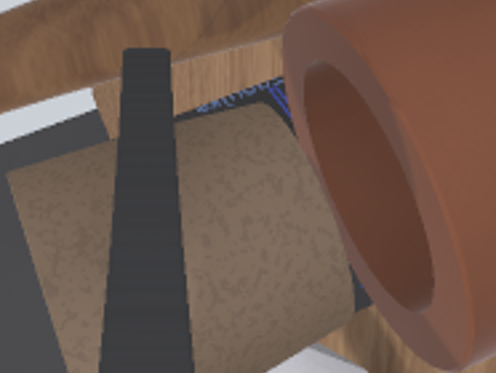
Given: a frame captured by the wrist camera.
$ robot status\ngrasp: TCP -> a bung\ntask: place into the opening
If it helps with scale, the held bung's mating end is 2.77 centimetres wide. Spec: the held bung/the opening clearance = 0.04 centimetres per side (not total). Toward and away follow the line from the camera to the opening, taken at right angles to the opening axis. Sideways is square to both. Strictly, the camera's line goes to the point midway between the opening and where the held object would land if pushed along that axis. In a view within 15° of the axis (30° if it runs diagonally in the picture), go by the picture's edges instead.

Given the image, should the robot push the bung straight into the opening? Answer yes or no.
Yes. It's lined up and straight, so slide it straight in.
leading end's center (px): x=299, y=209
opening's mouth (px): x=362, y=183
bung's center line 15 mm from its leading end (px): x=172, y=261
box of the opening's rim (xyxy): [303, 60, 433, 313]
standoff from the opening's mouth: 7.8 mm
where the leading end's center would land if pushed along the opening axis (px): x=362, y=183
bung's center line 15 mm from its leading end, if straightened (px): x=172, y=261
